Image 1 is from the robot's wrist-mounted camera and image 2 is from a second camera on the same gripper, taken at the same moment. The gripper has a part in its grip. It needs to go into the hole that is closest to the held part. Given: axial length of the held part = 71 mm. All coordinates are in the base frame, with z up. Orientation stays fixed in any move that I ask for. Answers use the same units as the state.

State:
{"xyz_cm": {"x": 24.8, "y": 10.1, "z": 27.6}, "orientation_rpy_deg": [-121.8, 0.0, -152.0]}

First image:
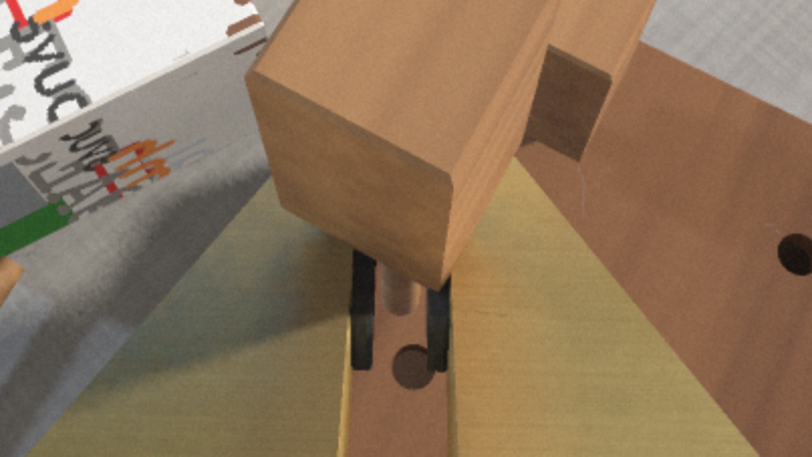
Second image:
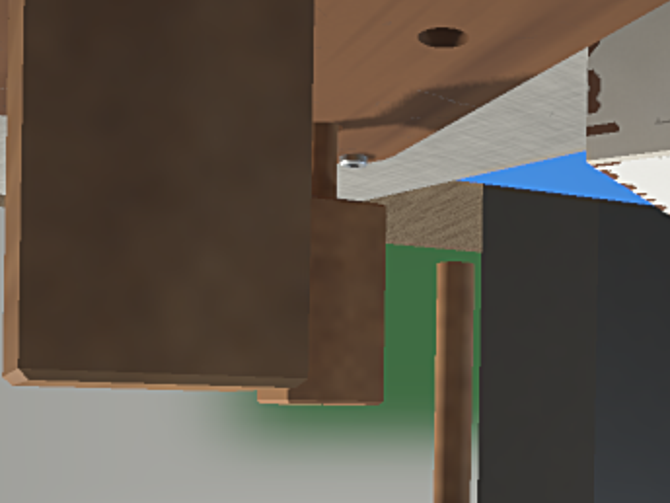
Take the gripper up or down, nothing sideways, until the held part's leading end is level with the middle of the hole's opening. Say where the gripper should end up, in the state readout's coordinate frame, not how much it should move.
{"x": 24.8, "y": 10.1, "z": 25.2}
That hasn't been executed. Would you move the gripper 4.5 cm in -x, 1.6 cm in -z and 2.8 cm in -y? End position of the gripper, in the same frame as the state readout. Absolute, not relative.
{"x": 20.3, "y": 7.3, "z": 26.0}
